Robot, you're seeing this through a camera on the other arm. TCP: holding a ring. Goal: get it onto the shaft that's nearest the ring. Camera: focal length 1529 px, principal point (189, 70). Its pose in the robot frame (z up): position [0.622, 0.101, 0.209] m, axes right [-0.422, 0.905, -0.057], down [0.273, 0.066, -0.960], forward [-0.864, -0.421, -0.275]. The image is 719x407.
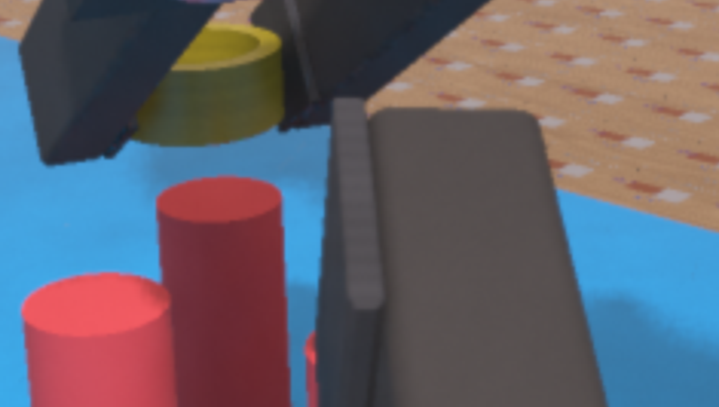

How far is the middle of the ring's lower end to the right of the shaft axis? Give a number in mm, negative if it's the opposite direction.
-3

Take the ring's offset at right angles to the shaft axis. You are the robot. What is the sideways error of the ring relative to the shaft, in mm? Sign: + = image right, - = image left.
-3 mm

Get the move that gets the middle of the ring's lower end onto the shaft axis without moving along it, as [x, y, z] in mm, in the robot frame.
[-3.9, 1.6, 0.0]

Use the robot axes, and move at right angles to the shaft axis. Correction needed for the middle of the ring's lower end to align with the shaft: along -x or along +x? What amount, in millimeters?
-x, 4 mm

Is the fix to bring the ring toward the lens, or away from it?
Away from the lens, 3 mm.

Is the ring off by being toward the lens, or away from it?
Toward the lens, 3 mm.

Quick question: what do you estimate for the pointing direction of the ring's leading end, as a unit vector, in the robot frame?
[0.00, 0.00, -1.00]

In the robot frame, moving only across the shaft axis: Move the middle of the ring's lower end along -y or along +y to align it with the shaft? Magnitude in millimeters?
+y, 2 mm

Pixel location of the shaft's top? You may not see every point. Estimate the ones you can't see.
(218, 198)

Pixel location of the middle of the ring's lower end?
(196, 118)

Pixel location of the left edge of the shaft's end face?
(155, 202)

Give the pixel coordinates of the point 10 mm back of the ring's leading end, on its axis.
(193, 63)

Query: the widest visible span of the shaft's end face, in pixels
127 px

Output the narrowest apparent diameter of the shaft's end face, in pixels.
45 px

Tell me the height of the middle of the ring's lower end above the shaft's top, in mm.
16 mm

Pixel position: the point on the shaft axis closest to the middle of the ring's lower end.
(214, 112)

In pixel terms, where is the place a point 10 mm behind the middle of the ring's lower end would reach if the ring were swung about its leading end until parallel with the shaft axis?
(193, 63)

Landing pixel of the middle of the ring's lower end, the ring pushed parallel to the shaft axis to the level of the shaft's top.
(201, 205)
